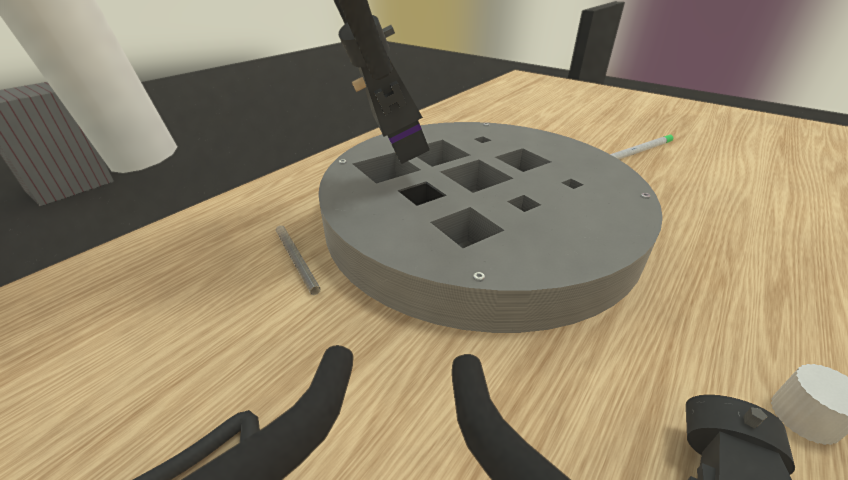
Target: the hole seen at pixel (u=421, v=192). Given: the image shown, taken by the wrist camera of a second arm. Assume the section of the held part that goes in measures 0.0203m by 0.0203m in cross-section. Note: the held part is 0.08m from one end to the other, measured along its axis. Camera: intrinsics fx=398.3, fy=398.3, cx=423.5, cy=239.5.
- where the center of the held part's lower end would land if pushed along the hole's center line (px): (411, 181)

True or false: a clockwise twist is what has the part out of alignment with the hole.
True

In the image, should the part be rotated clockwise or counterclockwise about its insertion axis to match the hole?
counterclockwise
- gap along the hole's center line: 2.3 cm

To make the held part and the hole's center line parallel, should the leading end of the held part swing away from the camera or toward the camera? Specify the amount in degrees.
toward, 12.2°
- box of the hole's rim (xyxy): [398, 182, 445, 205]
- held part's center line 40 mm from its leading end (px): (387, 95)
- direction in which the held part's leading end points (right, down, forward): [0.32, 0.63, 0.71]

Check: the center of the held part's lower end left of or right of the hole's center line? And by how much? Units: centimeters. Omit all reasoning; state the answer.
left, 0.7 cm

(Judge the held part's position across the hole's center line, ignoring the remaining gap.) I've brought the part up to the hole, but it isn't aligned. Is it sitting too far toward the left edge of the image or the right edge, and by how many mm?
The left edge, 7 mm
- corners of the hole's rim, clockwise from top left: (398, 190), (426, 182), (445, 195), (417, 205)
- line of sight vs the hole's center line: 60.5°

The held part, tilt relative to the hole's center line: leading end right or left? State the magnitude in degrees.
right, 19.2°
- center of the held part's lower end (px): (411, 149)

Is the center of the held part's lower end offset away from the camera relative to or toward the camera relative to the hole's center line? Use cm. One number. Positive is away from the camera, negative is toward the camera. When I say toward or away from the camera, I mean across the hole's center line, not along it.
1.6
